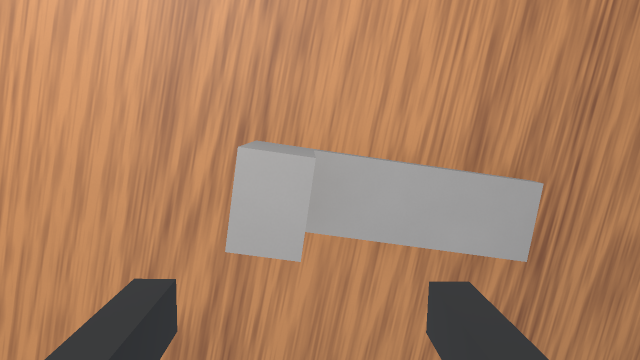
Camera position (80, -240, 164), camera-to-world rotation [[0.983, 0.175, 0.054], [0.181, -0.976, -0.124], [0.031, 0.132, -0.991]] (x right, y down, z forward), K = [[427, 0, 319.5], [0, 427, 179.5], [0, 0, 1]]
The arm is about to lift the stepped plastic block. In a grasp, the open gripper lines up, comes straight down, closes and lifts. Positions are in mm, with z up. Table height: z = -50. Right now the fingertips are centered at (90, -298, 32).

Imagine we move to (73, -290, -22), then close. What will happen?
It's held firmly, and lifts cleanly.

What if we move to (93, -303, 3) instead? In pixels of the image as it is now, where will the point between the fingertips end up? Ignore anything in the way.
(309, 286)

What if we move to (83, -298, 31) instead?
(283, 300)

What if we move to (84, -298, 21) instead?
(287, 289)

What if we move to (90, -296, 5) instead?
(304, 271)
